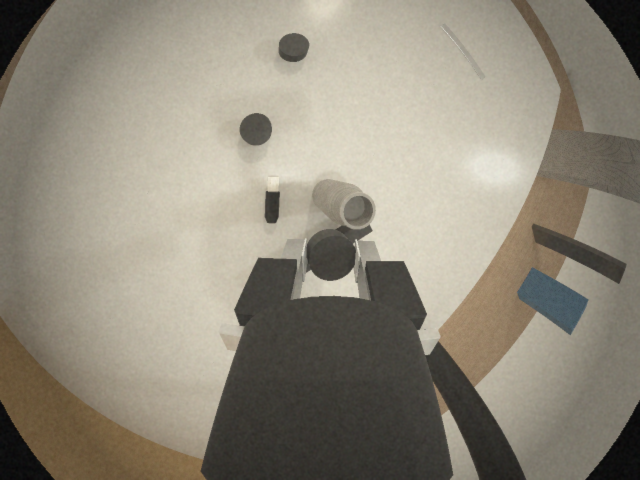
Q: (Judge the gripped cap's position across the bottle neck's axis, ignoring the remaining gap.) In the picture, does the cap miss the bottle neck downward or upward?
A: It misses downward in the picture.

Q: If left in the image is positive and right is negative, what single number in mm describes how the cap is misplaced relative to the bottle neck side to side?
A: +22.7 mm
